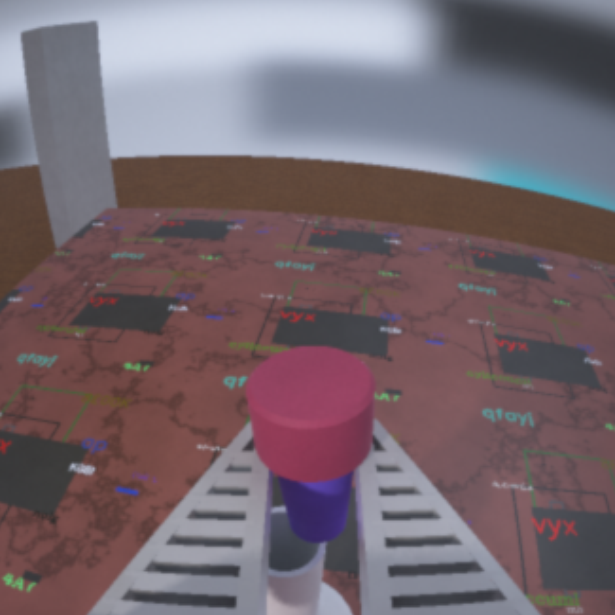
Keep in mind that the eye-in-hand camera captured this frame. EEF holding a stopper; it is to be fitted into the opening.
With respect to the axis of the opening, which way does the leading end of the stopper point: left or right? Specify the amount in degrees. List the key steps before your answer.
Leading end at (317, 519)
30 mm back along its center line: (313, 430)
If it were straight, that would be at (324, 434)
The difference has a component of 11.9 px left
At about 5.07 px/mm, that's 11.9 / 5.07 = 2.3 mm
Its top leans asin(2.3 / 30) = 4° that way, so its leading end points right
Answer: 4° right

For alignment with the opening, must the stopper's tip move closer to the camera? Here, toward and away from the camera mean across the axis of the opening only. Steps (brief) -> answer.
Leading end at (317, 519), opening at (284, 540)
Gap along the axis ≈ 6.7 mm
Pushed straight in, it lands at (316, 534)
Its miss has a component of 7.5 px farther from the camera
Scale that way ≈ 3.36 px/mm
Offset = 7.5 / 3.36 = 2.2 mm
Answer: Yes

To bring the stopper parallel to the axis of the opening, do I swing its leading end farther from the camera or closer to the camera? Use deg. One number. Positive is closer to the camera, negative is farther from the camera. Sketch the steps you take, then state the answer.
Leading end at (317, 519)
30 mm back along its center line: (313, 430)
If it were straight, that would be at (324, 434)
The difference has a component of 4.0 px farther from the camera
At about 3.66 px/mm, that's 4.0 / 3.66 = 1.1 mm
Its top leans asin(1.1 / 30) = 2° that way, so its leading end points closer to the camera
Answer: -2
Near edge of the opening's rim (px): (282, 571)
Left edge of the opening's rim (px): (248, 538)
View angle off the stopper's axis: 36°
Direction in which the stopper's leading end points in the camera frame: [0.04, 0.75, 0.67]
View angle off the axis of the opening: 31°
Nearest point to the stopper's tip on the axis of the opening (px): (284, 526)
